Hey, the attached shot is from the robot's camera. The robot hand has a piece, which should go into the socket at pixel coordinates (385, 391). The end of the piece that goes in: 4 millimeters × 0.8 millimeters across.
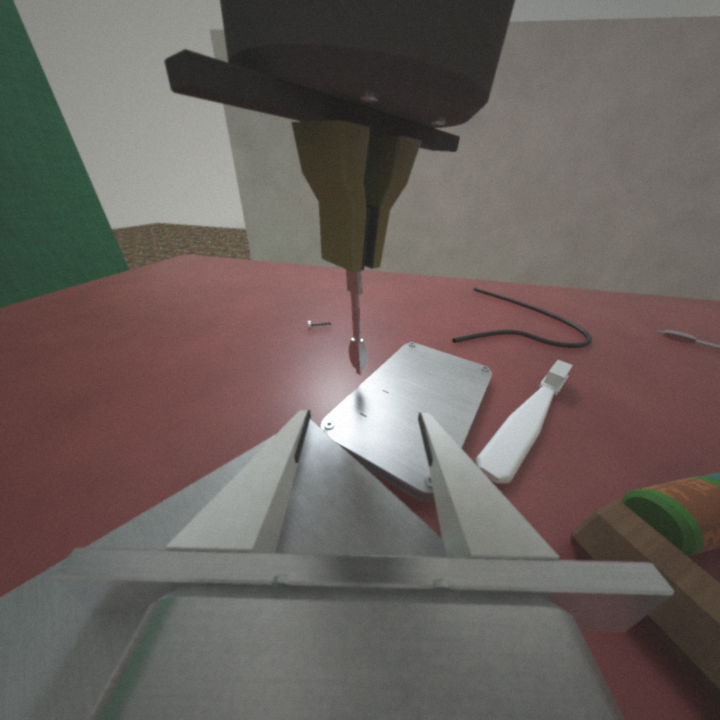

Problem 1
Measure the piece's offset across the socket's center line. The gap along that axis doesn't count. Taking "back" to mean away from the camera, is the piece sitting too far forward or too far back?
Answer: too far back
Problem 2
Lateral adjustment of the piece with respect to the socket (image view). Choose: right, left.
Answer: Right
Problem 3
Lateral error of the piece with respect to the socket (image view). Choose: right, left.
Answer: Left
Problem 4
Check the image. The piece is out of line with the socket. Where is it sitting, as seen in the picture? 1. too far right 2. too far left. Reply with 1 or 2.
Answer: 2
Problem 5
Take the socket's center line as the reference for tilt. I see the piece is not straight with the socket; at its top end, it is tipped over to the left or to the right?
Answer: It is tipped to the left.
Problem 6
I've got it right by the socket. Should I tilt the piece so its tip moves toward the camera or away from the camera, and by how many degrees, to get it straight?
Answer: Tip toward the camera, 5°
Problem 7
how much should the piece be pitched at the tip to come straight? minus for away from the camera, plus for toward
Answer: +5°
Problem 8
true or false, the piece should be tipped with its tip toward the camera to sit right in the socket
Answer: true
